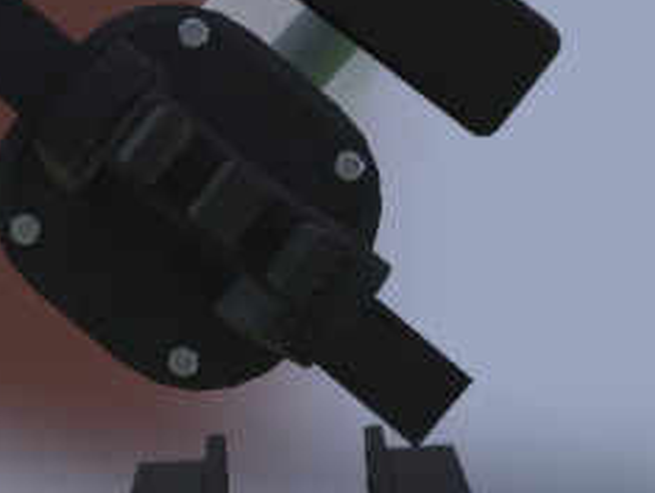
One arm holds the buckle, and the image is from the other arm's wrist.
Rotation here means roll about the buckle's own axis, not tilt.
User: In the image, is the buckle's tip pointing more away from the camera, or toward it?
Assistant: toward
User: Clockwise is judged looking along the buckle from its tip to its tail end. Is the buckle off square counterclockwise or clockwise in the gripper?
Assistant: counterclockwise
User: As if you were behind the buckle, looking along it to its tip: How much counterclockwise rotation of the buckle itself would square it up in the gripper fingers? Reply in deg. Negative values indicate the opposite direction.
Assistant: 1.8
